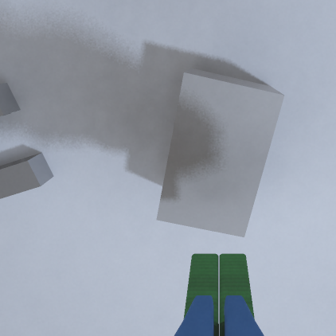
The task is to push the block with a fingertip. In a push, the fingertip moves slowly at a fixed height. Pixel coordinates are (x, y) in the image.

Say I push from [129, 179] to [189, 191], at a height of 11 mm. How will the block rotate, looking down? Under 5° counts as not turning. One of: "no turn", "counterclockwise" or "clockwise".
counterclockwise
